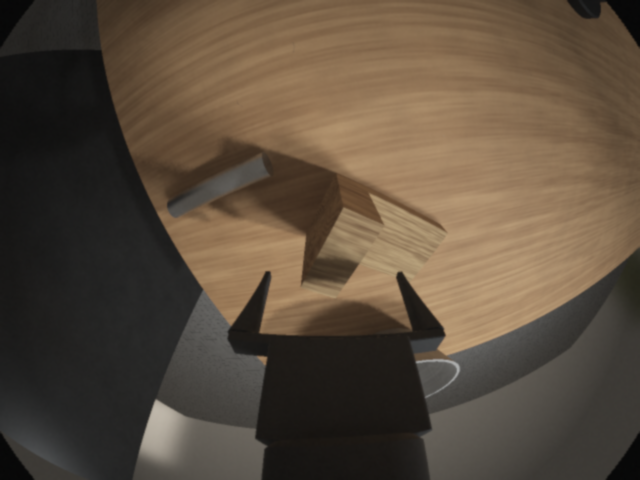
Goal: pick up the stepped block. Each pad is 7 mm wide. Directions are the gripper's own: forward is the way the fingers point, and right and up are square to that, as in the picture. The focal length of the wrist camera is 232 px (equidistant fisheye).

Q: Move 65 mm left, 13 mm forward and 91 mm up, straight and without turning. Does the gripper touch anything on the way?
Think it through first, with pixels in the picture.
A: Path of the gripper's tip: (334, 275) to (225, 133)
Height above the table: 47 mm to 34 mm
After 43 mm, a finger hits the stepped block at (375, 239).
Answer: Yes
